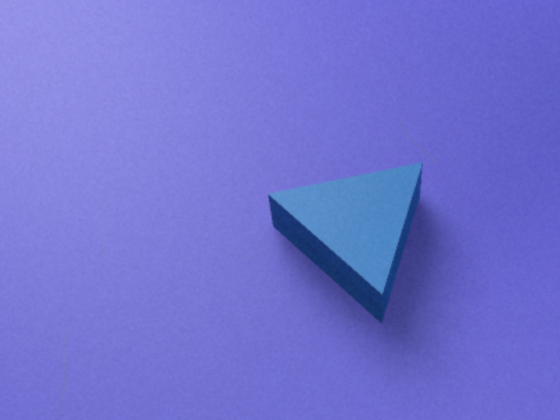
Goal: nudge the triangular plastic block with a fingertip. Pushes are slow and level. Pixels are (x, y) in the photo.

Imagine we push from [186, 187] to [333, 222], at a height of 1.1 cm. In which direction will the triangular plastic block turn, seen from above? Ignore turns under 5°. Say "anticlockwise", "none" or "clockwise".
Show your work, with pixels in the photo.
In the photo, it goes mostly right.
The center of mass is at [357, 231].
The push's line passes through the center of mass.
Pushing right, through the center of mass, slides it with almost no turn.
Answer: none
